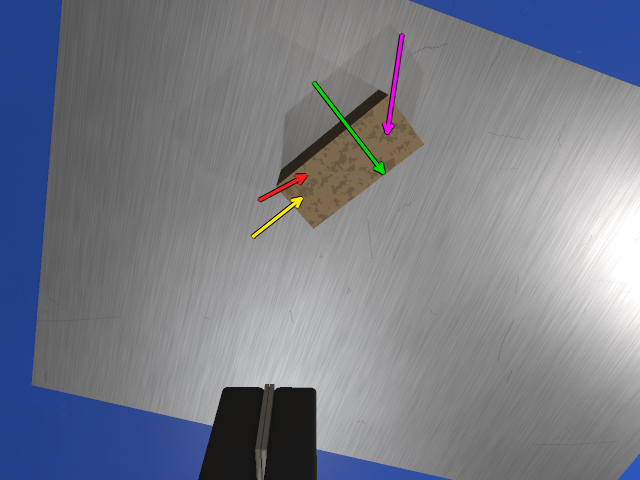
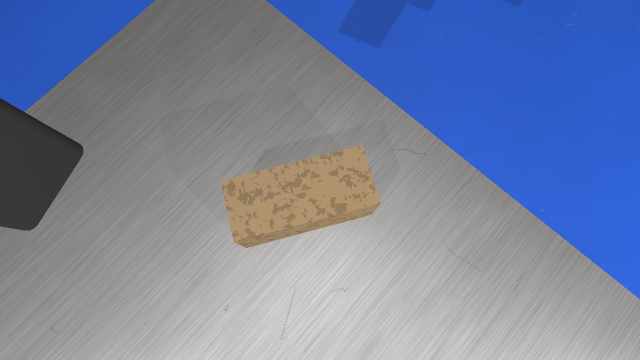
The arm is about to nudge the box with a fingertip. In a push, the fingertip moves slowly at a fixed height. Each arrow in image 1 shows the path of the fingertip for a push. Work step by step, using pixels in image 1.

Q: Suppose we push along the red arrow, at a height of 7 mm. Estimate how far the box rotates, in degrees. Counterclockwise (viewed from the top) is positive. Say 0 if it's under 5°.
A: Center of mass: (346, 158)
Path: (259, 199) to (305, 175)
The line of the push goes through the center of mass.
That leaves almost no lever to turn it.
Answer: 0
